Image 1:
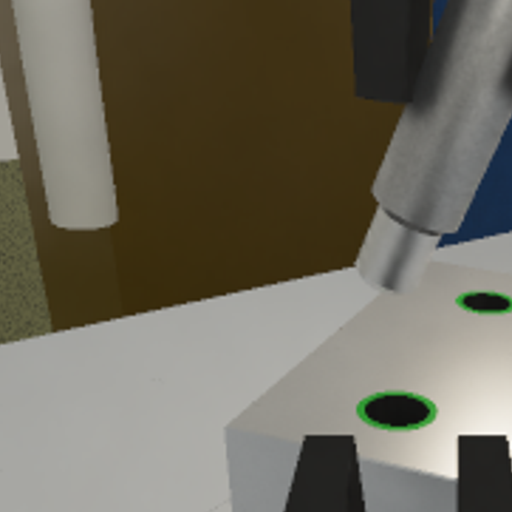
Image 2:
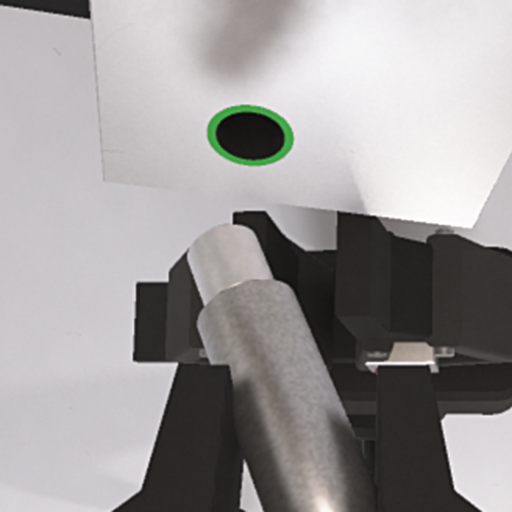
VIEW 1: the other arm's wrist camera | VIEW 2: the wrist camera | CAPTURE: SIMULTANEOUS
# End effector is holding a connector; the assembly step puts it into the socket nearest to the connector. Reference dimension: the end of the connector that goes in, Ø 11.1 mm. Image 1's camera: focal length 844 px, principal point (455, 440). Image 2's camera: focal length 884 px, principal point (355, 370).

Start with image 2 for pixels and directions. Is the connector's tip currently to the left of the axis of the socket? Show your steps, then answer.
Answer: Tip at (219, 241), socket at (250, 136)
Gap along the axis ≈ 23.0 mm
Pushed straight in, it lands at (229, 129)
Its miss has a component of 21.7 px left
Scale that way ≈ 6.01 px/mm
Offset = 21.7 / 6.01 = 3.6 mm
=> Yes

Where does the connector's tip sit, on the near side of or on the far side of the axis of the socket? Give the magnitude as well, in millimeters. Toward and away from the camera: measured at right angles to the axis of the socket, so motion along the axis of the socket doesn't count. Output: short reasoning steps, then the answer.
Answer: Image 2: tip at (219, 241), socket at (250, 136)
Image 1: tip at (382, 283), socket at (397, 410)
Let g be the gap along the axis, d the offset away from image 2's camera, and s the offset to the right in image 2
s ≈ -3.6 mm
In image 2 it looks 16.2 mm out along the axis: 0.74 g + 0.67 d + 0.01 s = 16.2
In image 1 it looks 21.2 mm out along the axis: 0.87 g - 0.46 d - 0.16 s = 21.2
Solving: g = 23.1 mm, d = -1.2 mm
=> Near side, 1.2 mm

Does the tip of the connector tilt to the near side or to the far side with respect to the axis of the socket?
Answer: Far side

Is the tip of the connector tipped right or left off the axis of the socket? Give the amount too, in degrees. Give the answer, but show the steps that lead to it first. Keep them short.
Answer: Tip at (219, 241)
30 mm back along its center line: (282, 402)
If it were straight, that would be at (203, 416)
The difference has a component of 76.7 px right
At about 7.21 px/mm, that's 76.7 / 7.21 = 10.6 mm
Its back end leans asin(10.6 / 30) = 21° that way, so its tip points left
=> Left, 21°
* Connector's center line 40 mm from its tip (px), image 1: (485, 47)
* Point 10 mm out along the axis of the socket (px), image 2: (247, 182)
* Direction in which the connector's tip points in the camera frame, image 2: [-0.36, -0.82, 0.45]
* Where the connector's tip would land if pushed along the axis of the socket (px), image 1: (380, 403)
